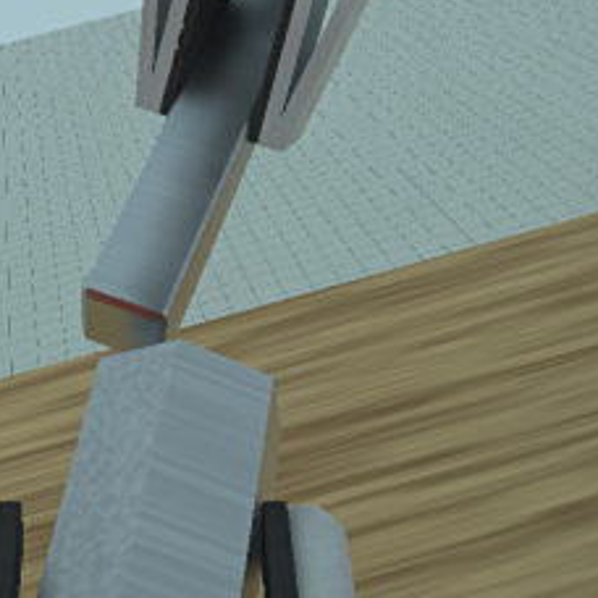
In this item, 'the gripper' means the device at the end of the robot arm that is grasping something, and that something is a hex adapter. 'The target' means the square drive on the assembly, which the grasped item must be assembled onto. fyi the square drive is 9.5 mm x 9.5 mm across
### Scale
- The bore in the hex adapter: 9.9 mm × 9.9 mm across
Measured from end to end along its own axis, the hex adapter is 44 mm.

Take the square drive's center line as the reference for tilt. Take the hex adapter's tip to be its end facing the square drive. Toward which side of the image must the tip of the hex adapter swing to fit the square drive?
Right

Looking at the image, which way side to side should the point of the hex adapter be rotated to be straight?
Right

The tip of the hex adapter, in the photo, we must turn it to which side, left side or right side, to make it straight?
right

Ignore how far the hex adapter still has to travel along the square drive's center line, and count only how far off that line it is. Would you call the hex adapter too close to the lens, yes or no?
No

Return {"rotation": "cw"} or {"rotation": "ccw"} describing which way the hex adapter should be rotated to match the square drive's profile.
{"rotation": "ccw"}

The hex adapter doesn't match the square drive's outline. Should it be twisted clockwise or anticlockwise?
anticlockwise

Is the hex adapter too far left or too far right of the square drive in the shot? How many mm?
Right, 9 mm
